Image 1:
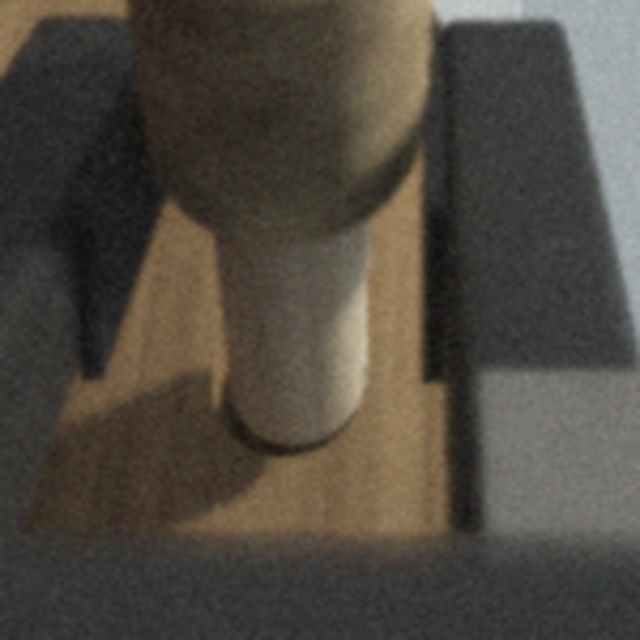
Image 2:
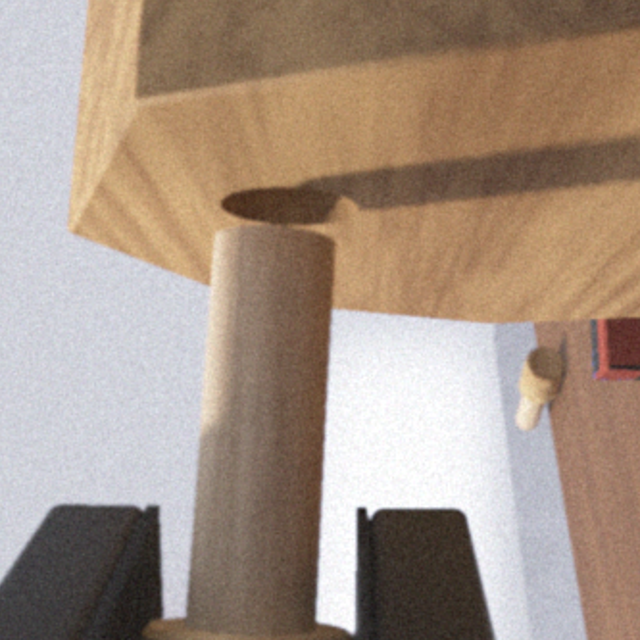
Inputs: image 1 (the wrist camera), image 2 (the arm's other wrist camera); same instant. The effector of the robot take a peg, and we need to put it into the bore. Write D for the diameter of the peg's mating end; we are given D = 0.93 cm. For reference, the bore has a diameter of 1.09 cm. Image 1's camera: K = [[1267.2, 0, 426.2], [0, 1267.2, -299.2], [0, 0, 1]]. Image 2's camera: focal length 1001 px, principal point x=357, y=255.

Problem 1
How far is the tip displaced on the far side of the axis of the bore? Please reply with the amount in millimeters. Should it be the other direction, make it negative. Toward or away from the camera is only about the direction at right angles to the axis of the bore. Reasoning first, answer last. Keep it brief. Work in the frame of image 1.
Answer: Image 1: tip at x=297, y=372, bore at x=289, y=375
Image 2: tip at x=275, y=241, bore at x=288, y=207
Let g be the gap along the axis, d the offset away from image 1's camera, and s the offset to the right in image 1
s ≈ 0.6 mm
In image 1 it looks 0.1 mm out along the axis: 0.44 g + 0.9 d - 0.01 s = 0.1
In image 2 it looks 2.6 mm out along the axis: 0.96 g + 0.27 d + 0.07 s = 2.6
Solving: g = 3.1 mm, d = -1.4 mm
Answer: -1.4
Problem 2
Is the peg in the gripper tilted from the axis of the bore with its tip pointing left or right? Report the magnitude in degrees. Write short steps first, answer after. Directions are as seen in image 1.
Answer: Tip at x=297, y=372
30 mm back along its center line: x=286, y=104
If it were straight, that would be at x=273, y=103
The difference has a component of 12.7 px right
At about 18.57 px/mm, that's 12.7 / 18.57 = 0.7 mm
Its tail end leans asin(0.7 / 30) = 1° that way, so its tip points left
Answer: 1° left
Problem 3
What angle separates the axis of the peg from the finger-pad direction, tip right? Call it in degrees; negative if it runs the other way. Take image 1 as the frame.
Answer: -2
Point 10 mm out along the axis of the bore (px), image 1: x=282, y=301
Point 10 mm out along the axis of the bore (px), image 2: x=284, y=332
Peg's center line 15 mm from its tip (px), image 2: x=263, y=437
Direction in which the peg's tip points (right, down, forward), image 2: [0.04, -0.97, 0.24]
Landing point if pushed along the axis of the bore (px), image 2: x=277, y=202
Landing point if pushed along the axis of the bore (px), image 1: x=299, y=393
